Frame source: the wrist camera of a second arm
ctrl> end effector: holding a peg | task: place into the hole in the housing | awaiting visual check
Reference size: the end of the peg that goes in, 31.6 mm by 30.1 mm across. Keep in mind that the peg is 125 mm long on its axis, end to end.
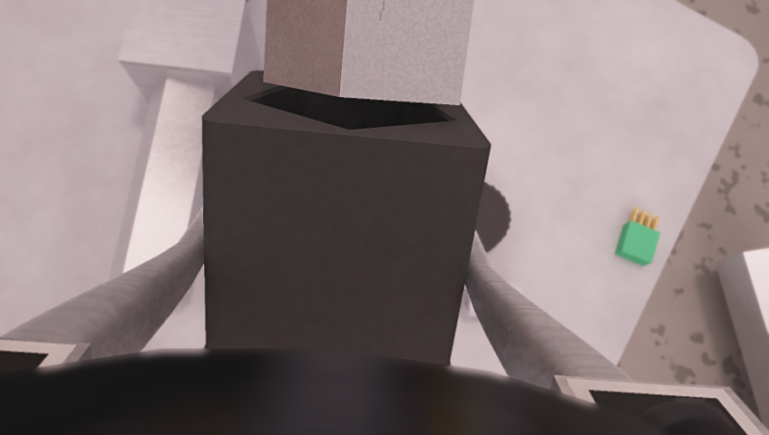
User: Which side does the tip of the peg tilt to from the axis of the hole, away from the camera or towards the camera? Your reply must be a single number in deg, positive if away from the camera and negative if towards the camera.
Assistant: -7

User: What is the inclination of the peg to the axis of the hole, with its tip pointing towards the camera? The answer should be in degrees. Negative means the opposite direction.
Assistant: +7

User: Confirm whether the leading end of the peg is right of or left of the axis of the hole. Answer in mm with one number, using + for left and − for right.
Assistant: -2

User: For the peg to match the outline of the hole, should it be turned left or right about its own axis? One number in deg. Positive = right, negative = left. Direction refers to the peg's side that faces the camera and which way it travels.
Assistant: +14

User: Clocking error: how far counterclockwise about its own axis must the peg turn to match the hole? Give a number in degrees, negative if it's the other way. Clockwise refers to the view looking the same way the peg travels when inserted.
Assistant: +14
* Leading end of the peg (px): x=366, y=91
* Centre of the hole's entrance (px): x=351, y=102
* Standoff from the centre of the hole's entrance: 2 mm
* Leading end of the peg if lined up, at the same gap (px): x=352, y=89
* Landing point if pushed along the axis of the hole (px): x=364, y=104
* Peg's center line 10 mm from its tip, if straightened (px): x=372, y=28
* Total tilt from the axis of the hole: 7°
